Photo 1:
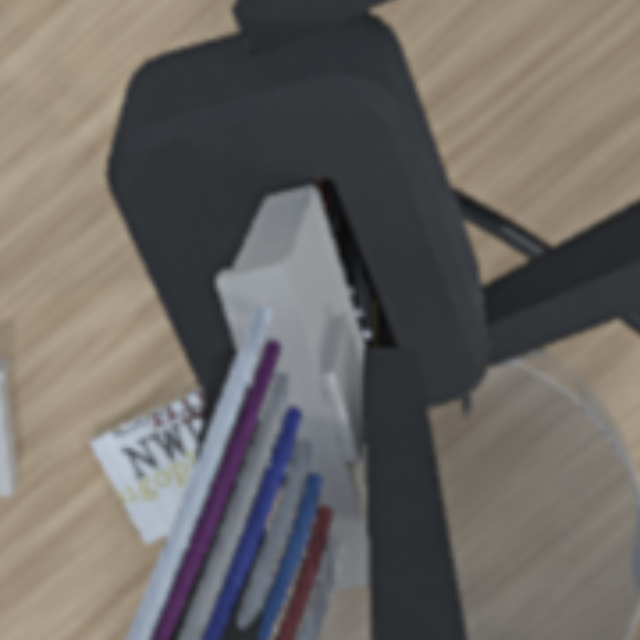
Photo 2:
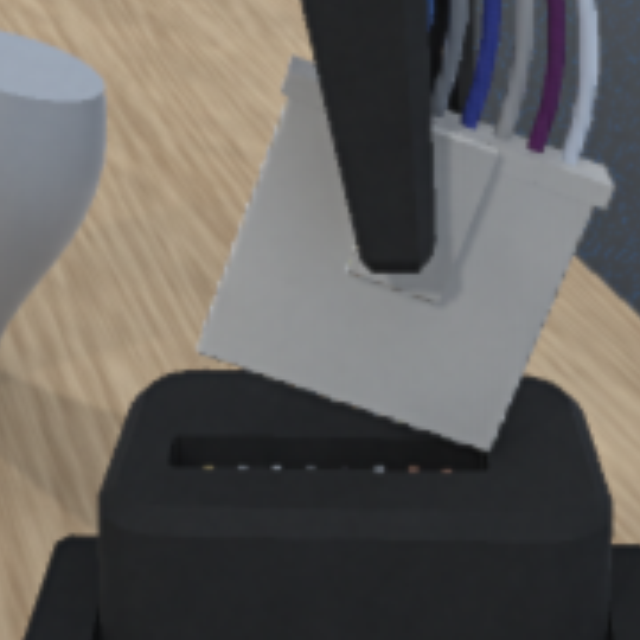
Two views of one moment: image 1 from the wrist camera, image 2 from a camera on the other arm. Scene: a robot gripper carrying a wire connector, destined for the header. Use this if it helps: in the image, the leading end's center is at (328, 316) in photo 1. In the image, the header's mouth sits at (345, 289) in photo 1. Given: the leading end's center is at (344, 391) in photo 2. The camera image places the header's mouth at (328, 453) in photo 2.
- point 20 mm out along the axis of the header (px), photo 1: (343, 429)
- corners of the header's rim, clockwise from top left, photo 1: (273, 191), (332, 176), (413, 382), (357, 395)
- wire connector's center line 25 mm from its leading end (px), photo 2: (445, 133)
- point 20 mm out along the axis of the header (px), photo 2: (330, 235)
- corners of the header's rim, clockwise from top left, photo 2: (174, 434), (484, 439), (489, 472), (165, 466)
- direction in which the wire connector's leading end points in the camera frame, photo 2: [-0.34, 0.91, 0.25]
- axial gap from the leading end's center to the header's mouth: 5.3 mm
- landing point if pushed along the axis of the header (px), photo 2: (343, 446)
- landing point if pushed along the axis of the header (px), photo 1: (329, 283)
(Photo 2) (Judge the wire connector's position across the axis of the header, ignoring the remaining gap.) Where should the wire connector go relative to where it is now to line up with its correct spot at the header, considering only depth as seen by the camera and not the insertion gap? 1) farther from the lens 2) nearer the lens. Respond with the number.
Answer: 2
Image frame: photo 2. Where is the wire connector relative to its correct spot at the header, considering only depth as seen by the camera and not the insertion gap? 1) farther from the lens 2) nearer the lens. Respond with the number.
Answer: 1
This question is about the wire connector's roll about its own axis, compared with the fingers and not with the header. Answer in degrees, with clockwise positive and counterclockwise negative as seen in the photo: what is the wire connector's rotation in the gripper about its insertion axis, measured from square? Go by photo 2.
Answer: -17°
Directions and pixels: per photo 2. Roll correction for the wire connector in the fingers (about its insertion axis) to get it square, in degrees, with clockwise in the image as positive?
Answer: 17°
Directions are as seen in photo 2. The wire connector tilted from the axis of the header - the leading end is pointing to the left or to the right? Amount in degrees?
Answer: left, 19°
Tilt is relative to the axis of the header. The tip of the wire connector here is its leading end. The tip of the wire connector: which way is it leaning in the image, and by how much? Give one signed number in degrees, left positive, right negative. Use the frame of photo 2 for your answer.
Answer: 19°
